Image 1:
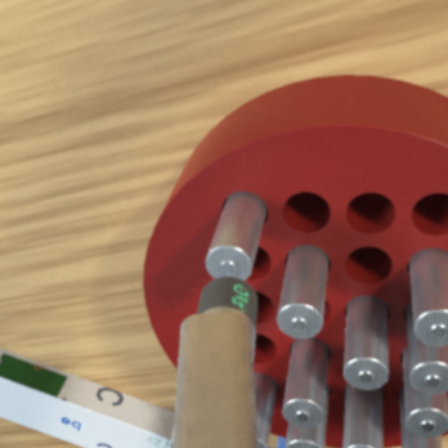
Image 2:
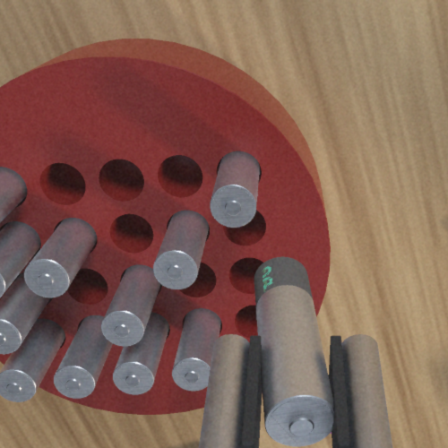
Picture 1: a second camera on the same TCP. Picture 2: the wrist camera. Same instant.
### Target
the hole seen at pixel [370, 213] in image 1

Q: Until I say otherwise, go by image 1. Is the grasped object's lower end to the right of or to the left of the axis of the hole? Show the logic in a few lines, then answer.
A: Tip at [229, 300], hole at [370, 213]
Gap along the axis ≈ 66.0 mm
Pushed straight in, it lands at [264, 174]
Its miss has a component of 110.4 px to the left
Scale that way ≈ 3.08 px/mm
Offset = 110.4 / 3.08 = 35.8 mm
Final answer: Left
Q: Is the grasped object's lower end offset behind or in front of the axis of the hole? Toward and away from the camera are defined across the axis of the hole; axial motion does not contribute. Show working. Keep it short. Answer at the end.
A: Image 1: tip at [229, 300], hole at [370, 213]
Image 2: tip at [281, 278], hole at [249, 276]
Let g be the gap along the axis, d the offset away from image 1's camera, and s the offset to the right in image 1
s ≈ -35.8 mm
In image 1 it looks 21.3 mm out along the axis: 0.52 g + 0.85 d + 0.13 s = 21.3
In image 2 it looks 8.3 mm across the axis (right is positive): -1.0 d + 0.03 s = 8.3
Solving: g = 65.2 mm, d = -9.4 mm
Final answer: In front
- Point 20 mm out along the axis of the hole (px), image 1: [370, 247]
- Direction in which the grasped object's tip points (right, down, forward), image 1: [0.09, -0.51, 0.86]
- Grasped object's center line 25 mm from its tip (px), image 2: [289, 340]
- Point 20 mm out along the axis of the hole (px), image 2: [247, 303]
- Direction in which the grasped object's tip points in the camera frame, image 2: [-0.10, -0.52, 0.85]
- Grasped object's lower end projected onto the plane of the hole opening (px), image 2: [280, 190]
